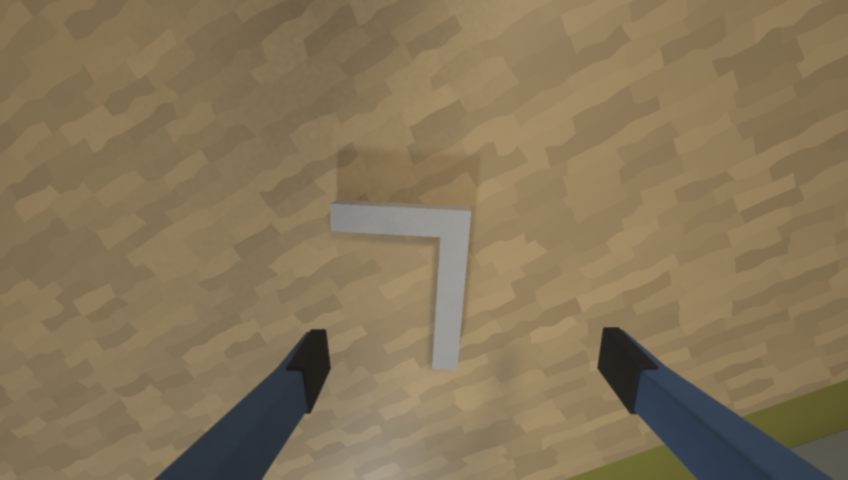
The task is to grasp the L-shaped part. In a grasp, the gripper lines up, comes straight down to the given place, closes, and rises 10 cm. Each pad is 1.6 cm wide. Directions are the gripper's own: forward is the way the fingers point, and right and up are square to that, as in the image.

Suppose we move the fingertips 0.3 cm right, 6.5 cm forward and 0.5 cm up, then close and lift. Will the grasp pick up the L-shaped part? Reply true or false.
false
